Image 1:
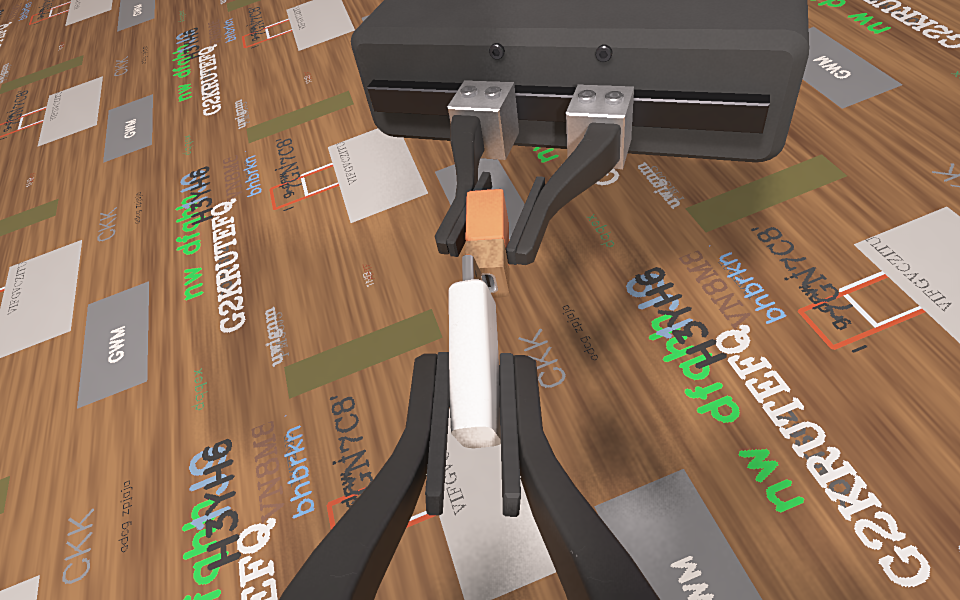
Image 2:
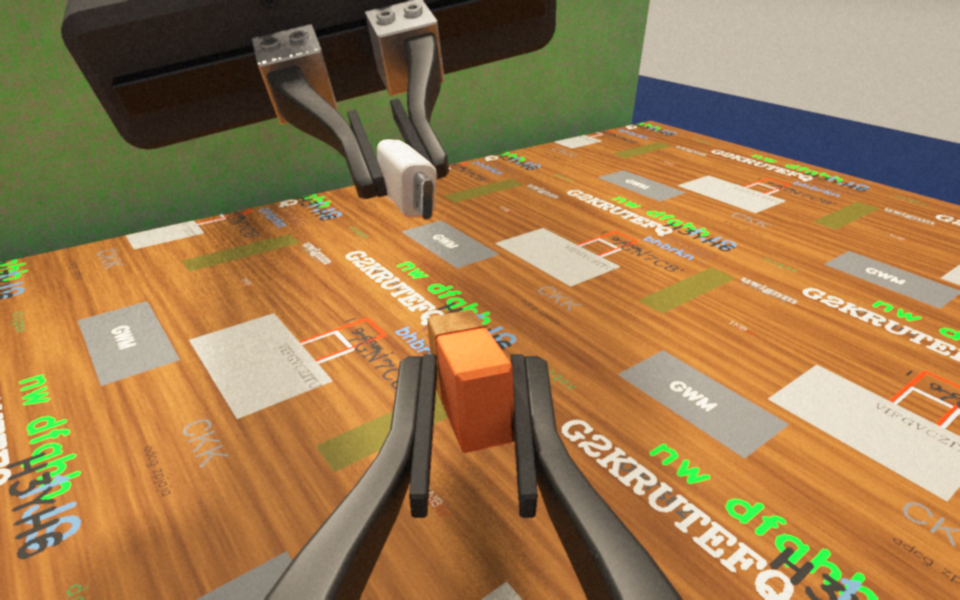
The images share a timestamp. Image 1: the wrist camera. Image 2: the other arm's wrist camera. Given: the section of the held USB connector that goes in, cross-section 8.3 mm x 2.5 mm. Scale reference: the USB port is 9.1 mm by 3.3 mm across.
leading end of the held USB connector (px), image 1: (471, 265)
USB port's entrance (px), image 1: (487, 283)
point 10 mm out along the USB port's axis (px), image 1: (487, 319)
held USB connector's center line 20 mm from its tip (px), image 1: (474, 355)
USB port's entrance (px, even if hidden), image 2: (453, 348)
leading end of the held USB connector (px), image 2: (427, 199)
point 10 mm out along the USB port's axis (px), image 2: (442, 328)
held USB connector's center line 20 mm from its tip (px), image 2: (405, 177)
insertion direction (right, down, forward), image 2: [0.26, 0.35, -0.90]
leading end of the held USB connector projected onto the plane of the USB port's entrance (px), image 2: (439, 212)
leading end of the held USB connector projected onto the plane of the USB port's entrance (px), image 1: (472, 219)
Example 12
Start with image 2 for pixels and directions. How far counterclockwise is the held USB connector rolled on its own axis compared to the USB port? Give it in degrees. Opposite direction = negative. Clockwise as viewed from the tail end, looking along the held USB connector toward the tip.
7
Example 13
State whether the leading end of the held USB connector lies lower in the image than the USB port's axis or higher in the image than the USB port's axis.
higher
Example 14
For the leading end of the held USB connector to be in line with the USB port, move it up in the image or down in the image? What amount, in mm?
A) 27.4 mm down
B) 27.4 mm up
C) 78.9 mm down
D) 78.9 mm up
A
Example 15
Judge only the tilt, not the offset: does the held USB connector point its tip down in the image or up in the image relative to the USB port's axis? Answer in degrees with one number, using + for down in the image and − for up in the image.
3
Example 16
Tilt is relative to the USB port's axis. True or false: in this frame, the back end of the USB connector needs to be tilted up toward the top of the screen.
False
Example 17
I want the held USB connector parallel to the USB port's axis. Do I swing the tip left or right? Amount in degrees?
3° left
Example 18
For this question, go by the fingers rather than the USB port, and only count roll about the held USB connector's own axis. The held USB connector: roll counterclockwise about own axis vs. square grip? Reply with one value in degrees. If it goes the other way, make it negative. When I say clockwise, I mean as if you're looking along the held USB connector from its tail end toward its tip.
16
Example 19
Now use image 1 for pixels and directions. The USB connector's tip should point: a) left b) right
b
